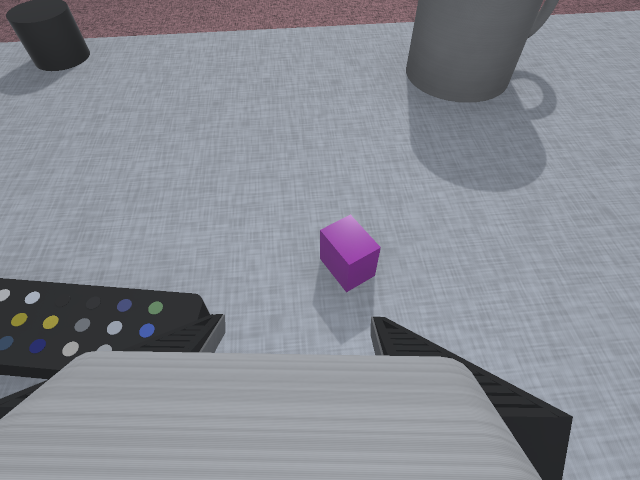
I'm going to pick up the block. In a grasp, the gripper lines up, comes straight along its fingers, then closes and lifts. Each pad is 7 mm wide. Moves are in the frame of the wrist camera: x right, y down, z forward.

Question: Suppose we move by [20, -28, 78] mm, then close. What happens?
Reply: It's held firmly, and lifts cleanly.

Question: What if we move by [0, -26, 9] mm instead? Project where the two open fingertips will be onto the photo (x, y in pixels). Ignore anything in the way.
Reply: [230, 255] and [367, 256]

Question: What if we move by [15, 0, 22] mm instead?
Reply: [271, 312] and [398, 314]

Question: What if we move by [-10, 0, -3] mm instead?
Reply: [197, 325] and [345, 327]

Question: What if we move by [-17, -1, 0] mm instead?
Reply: [179, 320] and [324, 322]

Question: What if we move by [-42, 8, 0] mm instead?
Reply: [113, 343] and [258, 346]

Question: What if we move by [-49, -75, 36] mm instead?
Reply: [140, 147] and [256, 148]

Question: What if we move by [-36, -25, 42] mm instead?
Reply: [173, 254] and [286, 256]
